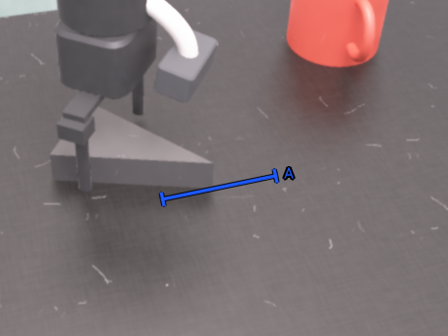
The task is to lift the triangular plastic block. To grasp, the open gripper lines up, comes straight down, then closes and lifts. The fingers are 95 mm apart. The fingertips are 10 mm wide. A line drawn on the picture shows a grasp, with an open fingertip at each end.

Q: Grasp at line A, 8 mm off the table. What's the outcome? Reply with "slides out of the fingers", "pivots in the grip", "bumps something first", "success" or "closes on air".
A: closes on air
